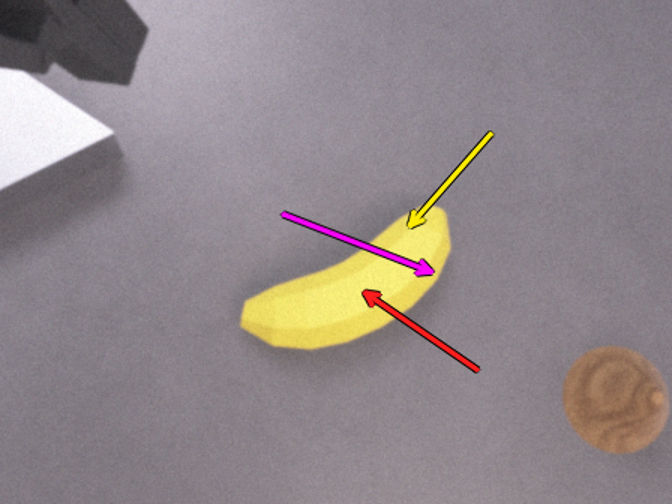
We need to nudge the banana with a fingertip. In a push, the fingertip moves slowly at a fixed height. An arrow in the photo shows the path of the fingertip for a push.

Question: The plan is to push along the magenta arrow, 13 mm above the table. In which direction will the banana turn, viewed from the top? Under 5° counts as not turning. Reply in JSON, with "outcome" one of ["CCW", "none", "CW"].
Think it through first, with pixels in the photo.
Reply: The push goes from (283, 214) to (430, 271).
In the photo, it goes mostly right.
The center of mass is at (358, 286).
The push's line passes above the center of mass.
Pushing right, above the center of mass, turns it clockwise.
Answer: {"outcome": "CW"}
